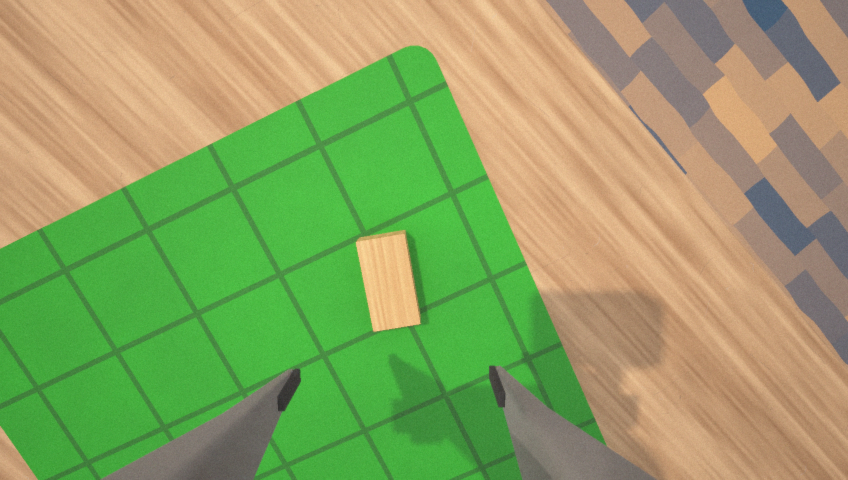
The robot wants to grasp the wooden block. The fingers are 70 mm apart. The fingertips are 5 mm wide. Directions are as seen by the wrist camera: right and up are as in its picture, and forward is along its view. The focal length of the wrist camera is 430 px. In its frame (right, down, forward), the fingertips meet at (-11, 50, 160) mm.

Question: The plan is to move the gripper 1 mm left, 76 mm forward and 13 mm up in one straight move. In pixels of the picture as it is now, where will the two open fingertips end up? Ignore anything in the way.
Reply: (339, 308) and (466, 306)

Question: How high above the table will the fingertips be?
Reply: 8 mm

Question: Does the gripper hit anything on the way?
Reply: No
